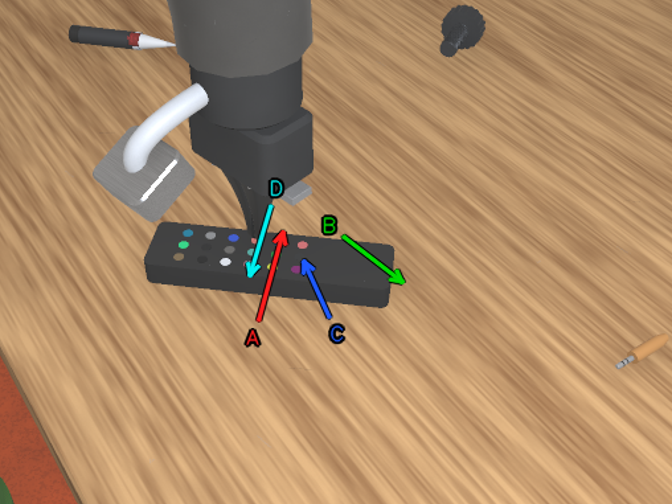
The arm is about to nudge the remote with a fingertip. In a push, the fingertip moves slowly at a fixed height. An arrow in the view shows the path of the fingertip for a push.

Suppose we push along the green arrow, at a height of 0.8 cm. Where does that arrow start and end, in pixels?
From (343, 236) to (402, 281)

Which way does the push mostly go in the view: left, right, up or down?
right

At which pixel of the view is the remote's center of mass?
(270, 263)

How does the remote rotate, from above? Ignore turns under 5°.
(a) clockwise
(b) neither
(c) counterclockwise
a
